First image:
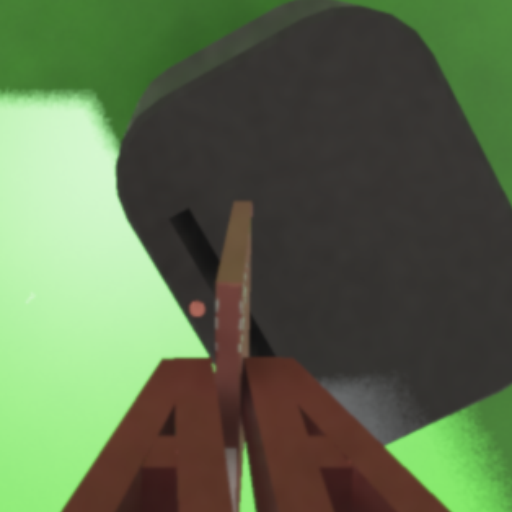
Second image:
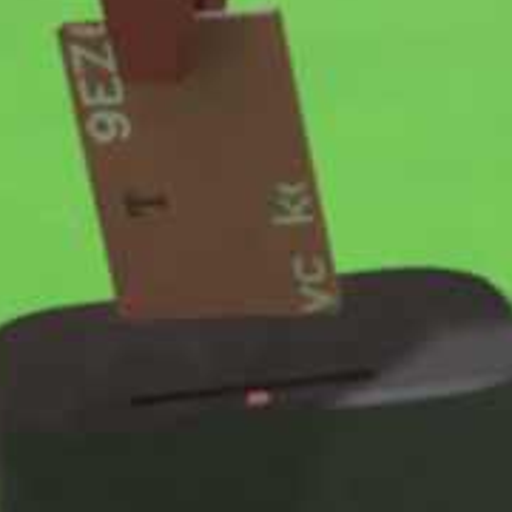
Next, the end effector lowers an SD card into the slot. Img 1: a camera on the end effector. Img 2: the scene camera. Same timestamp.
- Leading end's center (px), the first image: (240, 298)
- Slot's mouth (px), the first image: (226, 293)
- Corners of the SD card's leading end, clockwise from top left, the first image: (234, 200), (251, 201), (247, 394), (230, 393)
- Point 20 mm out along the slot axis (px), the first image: (233, 369)
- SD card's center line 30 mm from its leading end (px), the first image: (227, 416)
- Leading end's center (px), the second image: (231, 314)
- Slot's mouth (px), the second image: (253, 387)
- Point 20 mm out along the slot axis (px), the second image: (235, 197)
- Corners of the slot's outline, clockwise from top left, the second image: (129, 397), (373, 369), (377, 378), (132, 406)
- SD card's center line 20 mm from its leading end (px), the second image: (190, 129)
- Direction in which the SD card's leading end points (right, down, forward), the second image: [0.21, 0.95, 0.24]
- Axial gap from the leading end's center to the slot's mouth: 7 mm
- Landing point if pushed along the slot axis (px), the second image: (237, 382)
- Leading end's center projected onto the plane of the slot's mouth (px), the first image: (237, 276)
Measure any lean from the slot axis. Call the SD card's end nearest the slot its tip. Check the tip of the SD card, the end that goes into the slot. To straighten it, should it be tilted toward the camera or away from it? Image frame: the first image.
Toward the camera
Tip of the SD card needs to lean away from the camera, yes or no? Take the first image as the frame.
No
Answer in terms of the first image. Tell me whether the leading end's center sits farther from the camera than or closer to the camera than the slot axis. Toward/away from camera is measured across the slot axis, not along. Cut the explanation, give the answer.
Closer
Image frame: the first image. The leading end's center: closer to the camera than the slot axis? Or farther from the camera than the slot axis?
Closer
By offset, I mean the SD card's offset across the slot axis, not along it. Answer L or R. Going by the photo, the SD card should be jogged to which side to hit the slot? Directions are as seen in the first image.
L
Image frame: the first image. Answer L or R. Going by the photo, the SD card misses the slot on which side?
R
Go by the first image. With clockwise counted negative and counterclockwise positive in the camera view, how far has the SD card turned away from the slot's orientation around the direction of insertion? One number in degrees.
-30°
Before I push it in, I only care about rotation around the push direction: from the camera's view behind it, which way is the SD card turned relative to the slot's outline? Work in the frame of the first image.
Clockwise
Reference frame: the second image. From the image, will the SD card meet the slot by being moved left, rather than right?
No
